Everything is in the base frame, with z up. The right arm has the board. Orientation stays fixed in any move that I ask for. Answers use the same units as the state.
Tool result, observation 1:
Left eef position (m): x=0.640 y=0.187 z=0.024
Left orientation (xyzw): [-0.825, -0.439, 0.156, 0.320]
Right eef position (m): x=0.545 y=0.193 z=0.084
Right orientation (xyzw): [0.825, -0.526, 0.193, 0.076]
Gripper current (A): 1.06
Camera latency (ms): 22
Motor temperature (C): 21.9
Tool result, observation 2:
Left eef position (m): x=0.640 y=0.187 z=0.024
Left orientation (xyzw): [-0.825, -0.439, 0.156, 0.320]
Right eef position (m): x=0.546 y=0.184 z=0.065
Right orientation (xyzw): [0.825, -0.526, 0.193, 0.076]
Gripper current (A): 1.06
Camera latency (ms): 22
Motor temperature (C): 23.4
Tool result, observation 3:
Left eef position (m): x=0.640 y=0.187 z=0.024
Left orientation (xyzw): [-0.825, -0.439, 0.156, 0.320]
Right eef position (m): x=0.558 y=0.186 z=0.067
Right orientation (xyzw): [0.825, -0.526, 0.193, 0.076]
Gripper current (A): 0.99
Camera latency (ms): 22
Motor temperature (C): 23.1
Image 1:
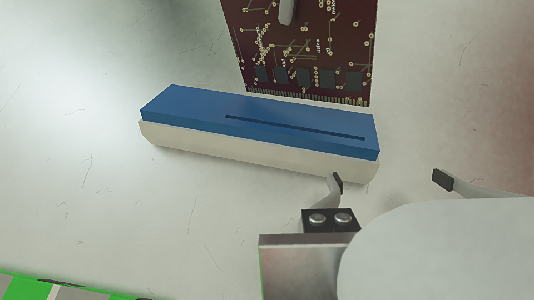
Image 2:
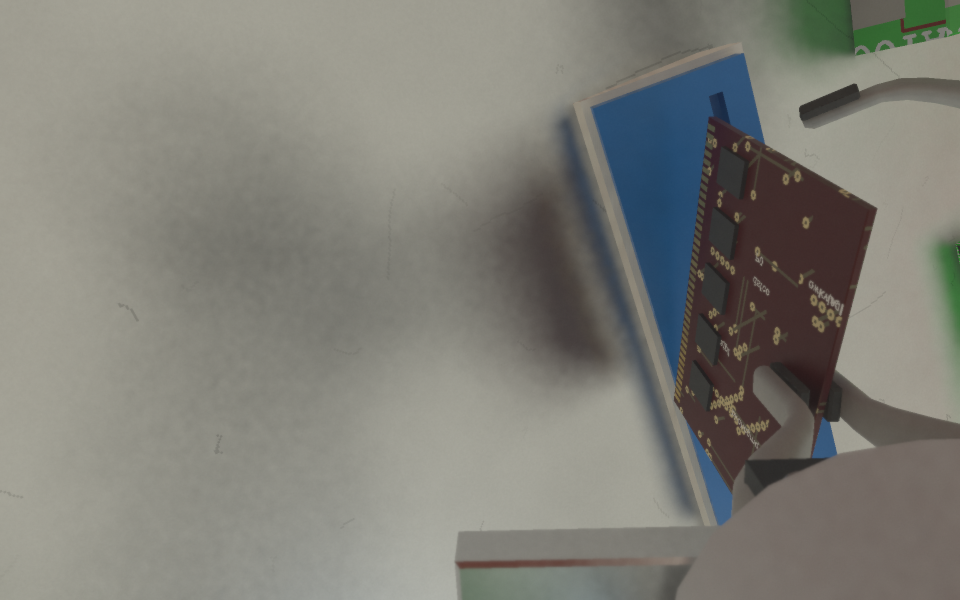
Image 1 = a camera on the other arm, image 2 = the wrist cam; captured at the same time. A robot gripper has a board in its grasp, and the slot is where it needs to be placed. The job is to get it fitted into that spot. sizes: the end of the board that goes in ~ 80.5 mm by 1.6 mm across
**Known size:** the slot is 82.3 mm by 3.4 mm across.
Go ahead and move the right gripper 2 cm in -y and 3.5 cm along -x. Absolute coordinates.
x=0.523 y=0.166 z=0.067
